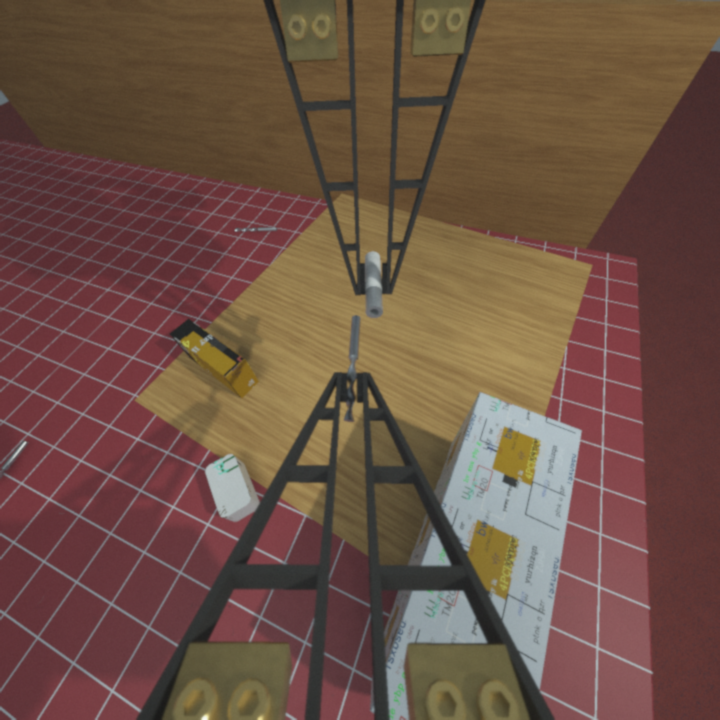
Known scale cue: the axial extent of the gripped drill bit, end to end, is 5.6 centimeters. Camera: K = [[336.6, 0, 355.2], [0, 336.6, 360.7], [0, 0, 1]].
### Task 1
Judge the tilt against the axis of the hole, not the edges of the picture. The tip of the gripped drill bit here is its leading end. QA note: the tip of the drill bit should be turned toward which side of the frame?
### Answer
Left
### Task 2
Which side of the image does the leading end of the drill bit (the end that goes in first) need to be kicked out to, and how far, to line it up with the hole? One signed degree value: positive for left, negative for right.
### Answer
3°
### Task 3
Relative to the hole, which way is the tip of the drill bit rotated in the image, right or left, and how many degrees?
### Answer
Right, 3 degrees
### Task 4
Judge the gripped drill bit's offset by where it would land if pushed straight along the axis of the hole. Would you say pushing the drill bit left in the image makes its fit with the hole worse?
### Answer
Yes
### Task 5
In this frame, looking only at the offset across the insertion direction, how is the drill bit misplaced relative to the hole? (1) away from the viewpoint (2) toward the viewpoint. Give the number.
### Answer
2
